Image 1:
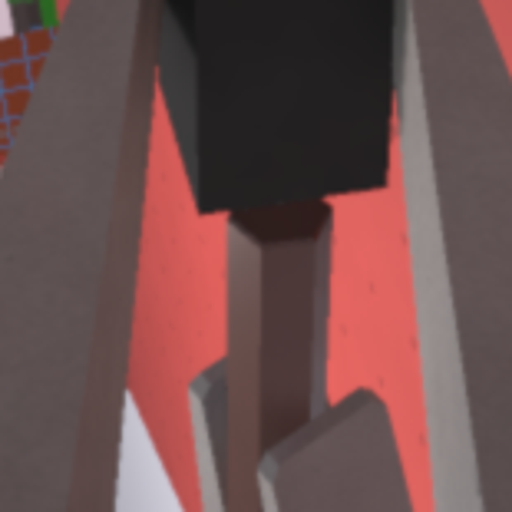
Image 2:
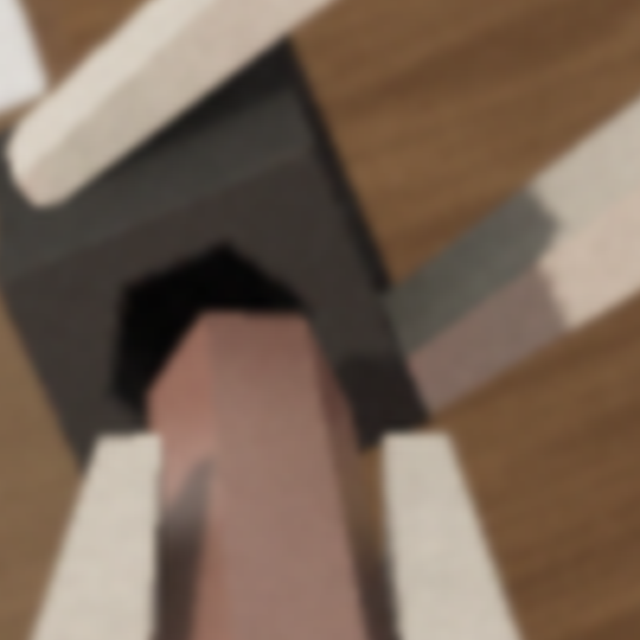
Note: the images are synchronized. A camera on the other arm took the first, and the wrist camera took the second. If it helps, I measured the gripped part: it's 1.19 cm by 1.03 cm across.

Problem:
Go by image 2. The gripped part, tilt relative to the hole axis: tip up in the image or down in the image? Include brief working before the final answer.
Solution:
Tip at (249, 397)
30 mm back along its center line: (268, 558)
If it were straight, that would be at (285, 543)
The difference has a component of 14.6 px down in the image
At about 18.52 px/mm, that's 14.6 / 18.52 = 0.8 mm
Its tail end leans asin(0.8 / 30) = 2° that way, so its tip points up in the image
Answer: up

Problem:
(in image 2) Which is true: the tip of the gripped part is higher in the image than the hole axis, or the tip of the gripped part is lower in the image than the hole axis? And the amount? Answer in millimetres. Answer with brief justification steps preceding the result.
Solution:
Tip at (249, 397), hole at (215, 353)
Gap along the axis ≈ 9.2 mm
Pushed straight in, it lands at (239, 360)
Its miss has a component of 6.9 px down in the image
Scale that way ≈ 15.6 px/mm
Offset = 6.9 / 15.6 = 0.4 mm
Answer: lower, 0.4 mm

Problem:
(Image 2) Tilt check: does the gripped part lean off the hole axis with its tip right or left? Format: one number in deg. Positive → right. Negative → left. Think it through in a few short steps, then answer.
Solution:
Tip at (249, 397)
30 mm back along its center line: (268, 558)
If it were straight, that would be at (285, 543)
The difference has a component of 17.1 px left
At about 19.35 px/mm, that's 17.1 / 19.35 = 0.9 mm
Its tail end leans asin(0.9 / 30) = 2° that way, so its tip points right
Answer: 2
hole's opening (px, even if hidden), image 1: (269, 138)
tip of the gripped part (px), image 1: (279, 210)
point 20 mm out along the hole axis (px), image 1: (267, 278)
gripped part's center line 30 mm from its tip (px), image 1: (277, 396)
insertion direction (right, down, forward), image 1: [0.01, -0.84, -0.55]
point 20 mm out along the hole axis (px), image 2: (234, 438)
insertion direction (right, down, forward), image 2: [-0.08, -0.29, 0.95]
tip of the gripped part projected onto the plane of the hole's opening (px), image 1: (281, 144)

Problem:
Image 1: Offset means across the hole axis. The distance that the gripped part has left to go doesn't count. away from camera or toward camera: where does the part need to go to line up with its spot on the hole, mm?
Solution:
away from camera, 1.0 mm
